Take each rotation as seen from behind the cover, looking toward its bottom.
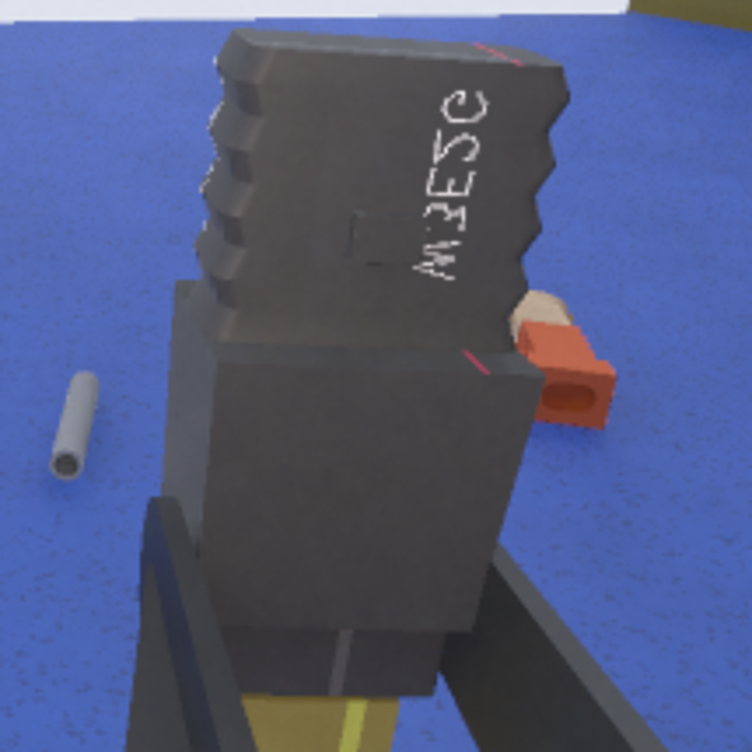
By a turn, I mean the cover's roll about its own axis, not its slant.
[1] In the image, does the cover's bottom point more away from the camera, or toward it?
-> Away

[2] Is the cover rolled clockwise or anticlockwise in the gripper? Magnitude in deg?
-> 2.0 degrees anticlockwise
